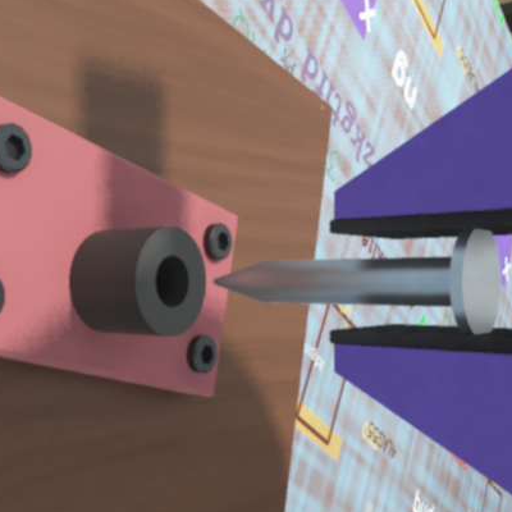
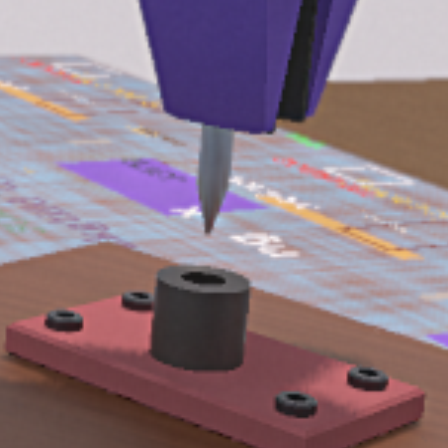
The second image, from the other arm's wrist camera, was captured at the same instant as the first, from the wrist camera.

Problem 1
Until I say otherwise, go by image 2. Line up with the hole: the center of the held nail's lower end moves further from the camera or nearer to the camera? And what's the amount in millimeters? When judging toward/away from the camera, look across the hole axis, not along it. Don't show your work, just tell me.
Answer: 0.0 mm
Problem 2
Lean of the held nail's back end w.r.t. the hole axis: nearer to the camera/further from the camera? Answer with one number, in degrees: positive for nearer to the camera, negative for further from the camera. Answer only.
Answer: 0.0
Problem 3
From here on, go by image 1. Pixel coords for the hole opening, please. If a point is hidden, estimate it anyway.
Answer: (172, 281)
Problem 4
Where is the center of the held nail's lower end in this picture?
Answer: (215, 281)
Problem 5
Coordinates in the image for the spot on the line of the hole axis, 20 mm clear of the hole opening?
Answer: (332, 281)
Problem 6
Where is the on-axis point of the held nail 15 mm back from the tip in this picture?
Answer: (341, 281)
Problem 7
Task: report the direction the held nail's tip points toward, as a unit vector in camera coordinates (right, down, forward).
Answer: [-0.75, 0.00, 0.66]
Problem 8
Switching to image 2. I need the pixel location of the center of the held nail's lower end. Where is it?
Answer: (207, 233)
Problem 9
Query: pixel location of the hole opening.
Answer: (203, 278)
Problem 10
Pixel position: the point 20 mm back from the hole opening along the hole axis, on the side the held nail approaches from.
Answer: (218, 128)
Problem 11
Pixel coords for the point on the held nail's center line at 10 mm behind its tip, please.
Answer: (215, 158)
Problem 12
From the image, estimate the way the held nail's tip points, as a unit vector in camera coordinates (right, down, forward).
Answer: [-0.09, 0.99, 0.12]
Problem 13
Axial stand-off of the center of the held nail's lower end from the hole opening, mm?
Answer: 6.0 mm
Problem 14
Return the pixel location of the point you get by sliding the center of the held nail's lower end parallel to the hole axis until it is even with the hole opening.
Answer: (203, 278)
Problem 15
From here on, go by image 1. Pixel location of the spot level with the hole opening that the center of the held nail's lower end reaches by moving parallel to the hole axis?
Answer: (172, 281)
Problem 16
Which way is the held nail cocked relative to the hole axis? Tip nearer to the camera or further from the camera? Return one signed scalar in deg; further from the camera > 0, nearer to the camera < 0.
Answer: -0.2
